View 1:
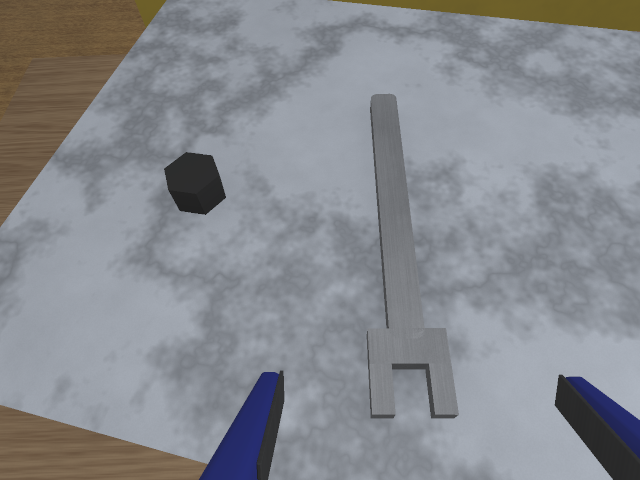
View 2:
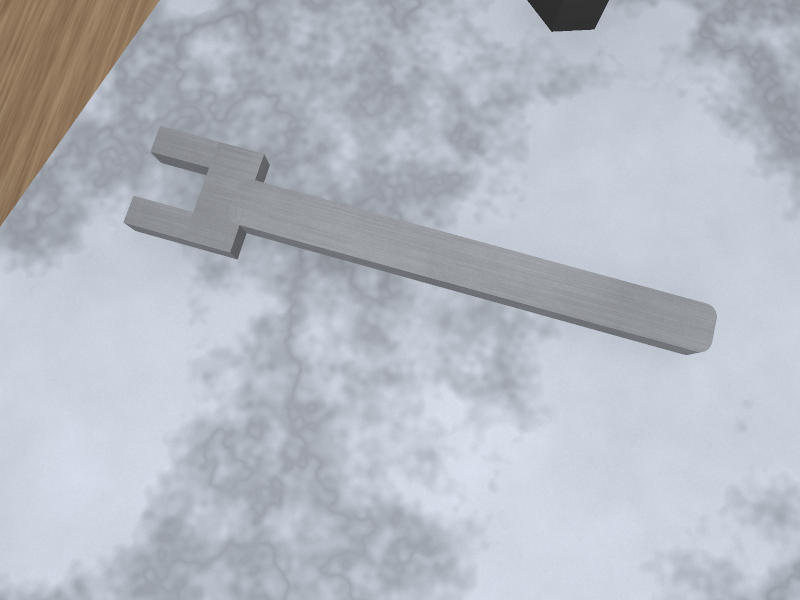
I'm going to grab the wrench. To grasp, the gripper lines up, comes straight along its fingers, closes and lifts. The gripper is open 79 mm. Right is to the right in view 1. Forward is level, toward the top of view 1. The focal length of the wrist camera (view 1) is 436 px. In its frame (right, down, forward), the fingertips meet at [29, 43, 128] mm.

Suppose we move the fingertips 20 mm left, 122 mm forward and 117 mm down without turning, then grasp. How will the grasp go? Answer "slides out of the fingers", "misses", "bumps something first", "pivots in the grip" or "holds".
bumps something first

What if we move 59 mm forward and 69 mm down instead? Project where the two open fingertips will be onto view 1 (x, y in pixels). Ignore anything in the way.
[304, 296] and [463, 297]
